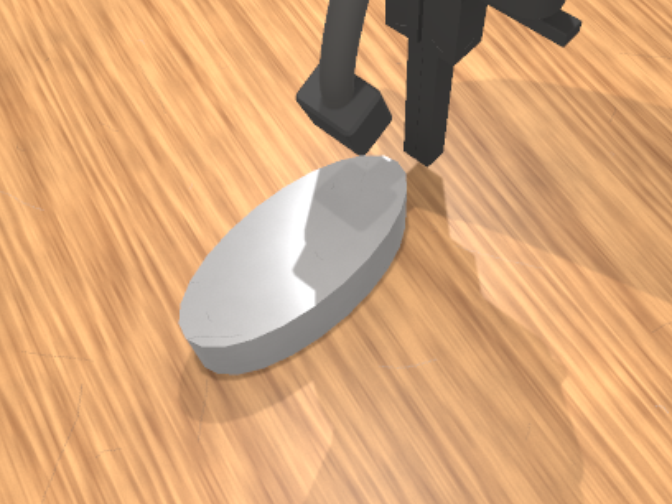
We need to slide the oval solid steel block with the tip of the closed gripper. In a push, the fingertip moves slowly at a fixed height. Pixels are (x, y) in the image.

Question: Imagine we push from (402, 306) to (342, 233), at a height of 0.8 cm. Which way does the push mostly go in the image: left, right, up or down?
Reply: up

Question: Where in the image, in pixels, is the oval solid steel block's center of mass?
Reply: (302, 262)

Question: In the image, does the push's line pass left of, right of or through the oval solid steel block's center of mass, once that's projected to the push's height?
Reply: Right of it

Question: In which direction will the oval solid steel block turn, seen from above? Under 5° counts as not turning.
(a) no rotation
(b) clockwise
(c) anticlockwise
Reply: c
